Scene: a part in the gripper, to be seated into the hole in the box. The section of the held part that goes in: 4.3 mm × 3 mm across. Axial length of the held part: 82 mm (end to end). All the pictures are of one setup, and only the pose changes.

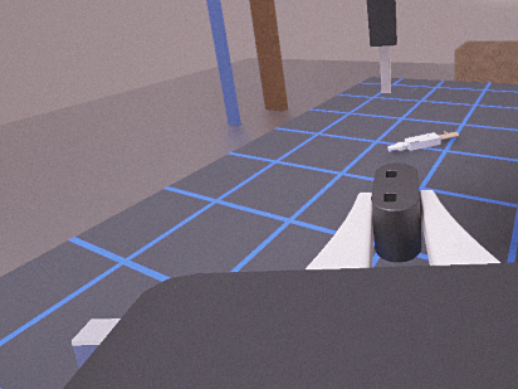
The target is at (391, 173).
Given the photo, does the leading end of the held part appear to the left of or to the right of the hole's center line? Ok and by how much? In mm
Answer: 0.0 mm
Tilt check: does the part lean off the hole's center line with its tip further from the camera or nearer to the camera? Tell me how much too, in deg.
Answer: 0°
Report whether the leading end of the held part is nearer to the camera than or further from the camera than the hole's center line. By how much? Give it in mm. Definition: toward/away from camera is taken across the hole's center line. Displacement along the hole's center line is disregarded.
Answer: 0.0 mm

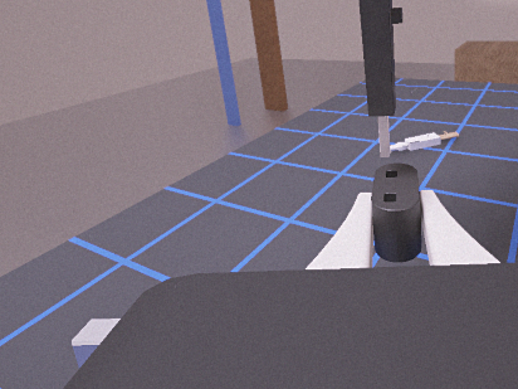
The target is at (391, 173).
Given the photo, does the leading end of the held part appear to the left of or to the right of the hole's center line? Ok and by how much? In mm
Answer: 1.7 mm left
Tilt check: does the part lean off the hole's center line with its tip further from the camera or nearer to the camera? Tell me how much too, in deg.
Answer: 0°
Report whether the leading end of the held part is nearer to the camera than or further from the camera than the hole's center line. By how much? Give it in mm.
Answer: 0.1 mm nearer

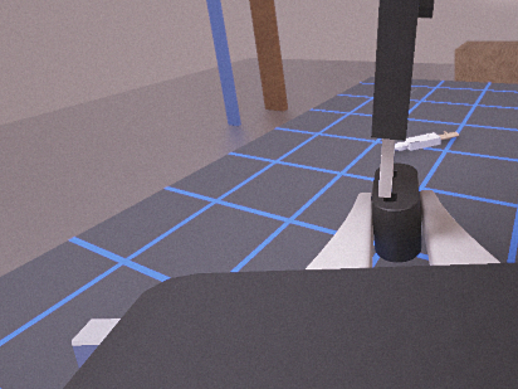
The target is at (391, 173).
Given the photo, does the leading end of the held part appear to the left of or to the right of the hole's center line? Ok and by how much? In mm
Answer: 2.2 mm left
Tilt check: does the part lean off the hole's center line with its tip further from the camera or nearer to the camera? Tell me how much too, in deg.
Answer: 6° nearer
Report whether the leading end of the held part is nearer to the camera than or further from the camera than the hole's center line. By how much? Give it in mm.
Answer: 33.0 mm nearer

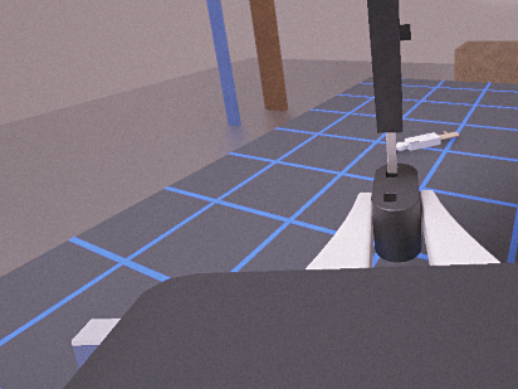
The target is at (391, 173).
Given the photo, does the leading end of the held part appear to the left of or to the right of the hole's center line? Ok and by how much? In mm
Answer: 0.6 mm right
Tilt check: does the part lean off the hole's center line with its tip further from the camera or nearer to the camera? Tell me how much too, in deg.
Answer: 0°
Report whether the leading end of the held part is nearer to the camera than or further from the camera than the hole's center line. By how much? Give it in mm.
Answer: 1.8 mm nearer

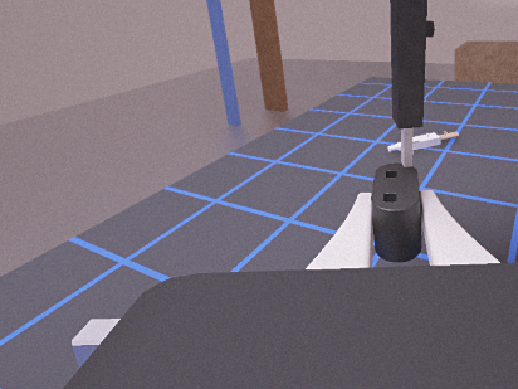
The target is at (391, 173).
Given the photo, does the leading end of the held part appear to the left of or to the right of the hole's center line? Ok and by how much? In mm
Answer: 5.4 mm right
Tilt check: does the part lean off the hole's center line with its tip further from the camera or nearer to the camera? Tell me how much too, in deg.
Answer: 3° further
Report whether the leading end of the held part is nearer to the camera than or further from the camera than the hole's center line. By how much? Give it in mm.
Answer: 1.2 mm further

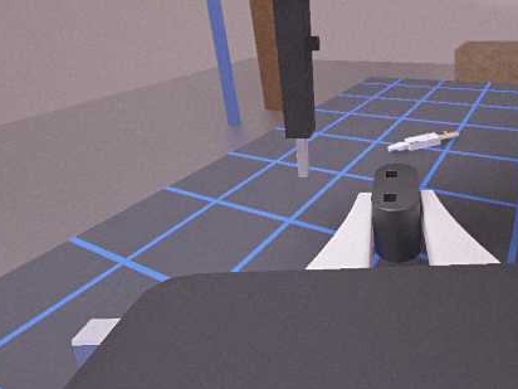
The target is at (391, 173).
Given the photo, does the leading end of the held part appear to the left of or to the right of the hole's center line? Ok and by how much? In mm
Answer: 29.9 mm left
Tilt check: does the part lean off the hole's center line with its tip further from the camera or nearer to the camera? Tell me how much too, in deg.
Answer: 0°
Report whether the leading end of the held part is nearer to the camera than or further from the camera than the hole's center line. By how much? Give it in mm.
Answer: 5.6 mm further
